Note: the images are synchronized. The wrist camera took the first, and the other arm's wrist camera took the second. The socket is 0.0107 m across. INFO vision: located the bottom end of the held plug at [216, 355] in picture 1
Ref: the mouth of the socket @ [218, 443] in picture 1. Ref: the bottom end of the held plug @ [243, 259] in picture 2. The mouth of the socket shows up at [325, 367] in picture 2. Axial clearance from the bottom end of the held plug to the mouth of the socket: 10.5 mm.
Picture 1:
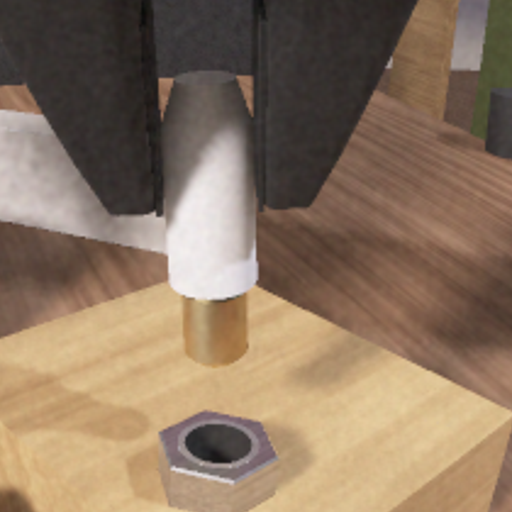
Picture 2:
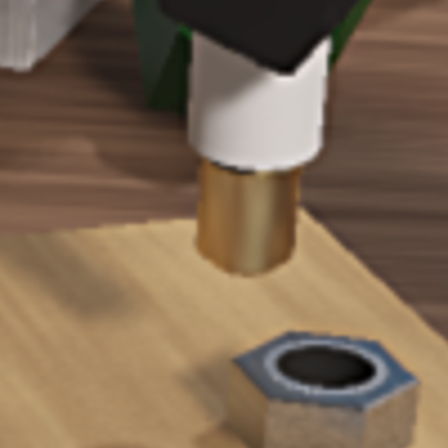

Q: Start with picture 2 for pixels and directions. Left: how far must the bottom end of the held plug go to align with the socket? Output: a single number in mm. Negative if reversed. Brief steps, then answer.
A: Lower end at [243, 259], socket at [325, 367]
Gap along the axis ≈ 10.5 mm
Pushed straight in, it lands at [236, 350]
Its miss has a component of 90.0 px left
Scale that way ≈ 9.5 px/mm
Offset = 90.0 / 9.5 = 9.5 mm
Final answer: -9.5

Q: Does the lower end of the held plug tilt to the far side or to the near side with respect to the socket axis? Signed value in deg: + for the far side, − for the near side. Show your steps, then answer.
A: Lower end at [243, 259]
20 mm back along its center line: [257, 84]
If it were straight, that would be at [258, 77]
The difference has a component of 6.5 px to the near side
At about 3.35 px/mm, that's 6.5 / 3.35 = 1.9 mm
Its rear end leans asin(1.9 / 20) = 5° that way, so its lower end points to the far side
Final answer: +5

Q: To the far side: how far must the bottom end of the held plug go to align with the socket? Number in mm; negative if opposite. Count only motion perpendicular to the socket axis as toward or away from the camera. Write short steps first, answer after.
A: Picture 2: lower end at [243, 259], socket at [325, 367]
Picture 1: lower end at [216, 355], socket at [218, 443]
Let g be the gap along the axis, d the offset away from picture 2's camera, and s the offset to the right in picture 2
s ≈ -9.5 mm
In picture 2 it looks 10.3 mm out along the axis: 0.91 g + 0.42 d + 0.01 s = 10.3
In picture 1 it looks -1.2 mm across the axis (right is positive): 0.94 d + 0.34 s = -1.2
Solving: g = 10.4 mm, d = 2.2 mm
Final answer: -2.2

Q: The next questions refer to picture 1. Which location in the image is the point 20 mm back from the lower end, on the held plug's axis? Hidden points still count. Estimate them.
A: [211, 243]

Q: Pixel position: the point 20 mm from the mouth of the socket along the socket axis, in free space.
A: [225, 333]

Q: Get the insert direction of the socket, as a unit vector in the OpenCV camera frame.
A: [-0.07, 0.89, 0.44]

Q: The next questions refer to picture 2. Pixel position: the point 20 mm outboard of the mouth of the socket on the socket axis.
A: [342, 190]

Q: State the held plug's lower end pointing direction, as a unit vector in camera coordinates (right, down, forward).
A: [-0.08, 0.84, 0.54]

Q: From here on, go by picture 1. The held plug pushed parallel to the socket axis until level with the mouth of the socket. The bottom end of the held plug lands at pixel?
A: [213, 409]
